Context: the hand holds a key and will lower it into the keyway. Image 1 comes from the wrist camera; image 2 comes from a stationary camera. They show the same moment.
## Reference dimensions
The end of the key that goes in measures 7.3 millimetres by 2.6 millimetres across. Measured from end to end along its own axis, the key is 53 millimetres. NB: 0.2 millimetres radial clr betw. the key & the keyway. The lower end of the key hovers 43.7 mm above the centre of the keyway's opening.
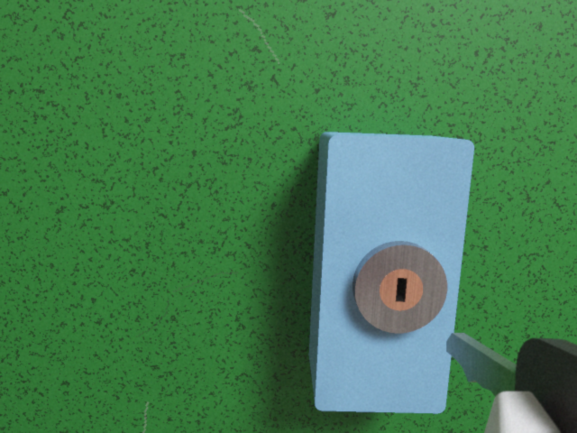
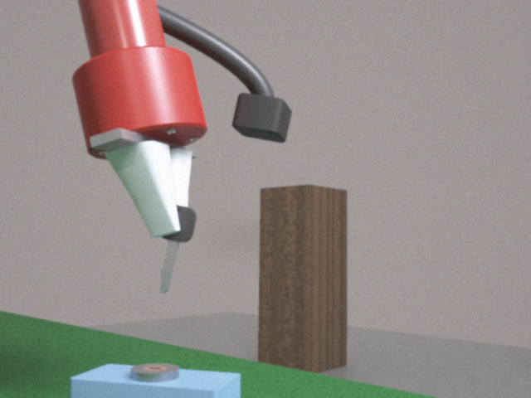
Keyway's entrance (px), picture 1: (401, 289)
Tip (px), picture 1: (452, 346)
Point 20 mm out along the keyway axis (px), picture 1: (419, 315)
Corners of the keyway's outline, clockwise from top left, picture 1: (397, 277), (407, 278), (405, 302), (395, 301)
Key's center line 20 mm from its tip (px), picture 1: (493, 376)
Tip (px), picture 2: (161, 293)
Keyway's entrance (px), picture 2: (155, 368)
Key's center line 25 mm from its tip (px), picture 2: (170, 251)
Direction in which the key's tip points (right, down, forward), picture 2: [-0.21, 0.98, -0.04]
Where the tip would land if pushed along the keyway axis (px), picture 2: (159, 368)
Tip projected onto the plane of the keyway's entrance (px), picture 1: (402, 280)
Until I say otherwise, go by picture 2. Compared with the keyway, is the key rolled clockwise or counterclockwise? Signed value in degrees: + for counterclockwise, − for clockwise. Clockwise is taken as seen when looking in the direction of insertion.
0
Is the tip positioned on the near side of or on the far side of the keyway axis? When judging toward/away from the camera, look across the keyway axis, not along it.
Near side
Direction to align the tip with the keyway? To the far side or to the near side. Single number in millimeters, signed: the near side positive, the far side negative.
-1
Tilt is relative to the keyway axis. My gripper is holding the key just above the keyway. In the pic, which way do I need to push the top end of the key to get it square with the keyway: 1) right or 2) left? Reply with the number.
2
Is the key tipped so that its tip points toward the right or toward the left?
Its tip points toward the left.
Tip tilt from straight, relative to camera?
5° away from the camera.
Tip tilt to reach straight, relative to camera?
5° toward the camera.
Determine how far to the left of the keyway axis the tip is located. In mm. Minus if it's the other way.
-3
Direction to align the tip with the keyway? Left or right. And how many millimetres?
3 mm left
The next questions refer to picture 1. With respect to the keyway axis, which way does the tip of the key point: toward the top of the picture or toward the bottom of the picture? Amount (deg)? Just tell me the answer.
12° down
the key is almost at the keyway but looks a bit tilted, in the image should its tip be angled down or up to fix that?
its tip should be angled up.
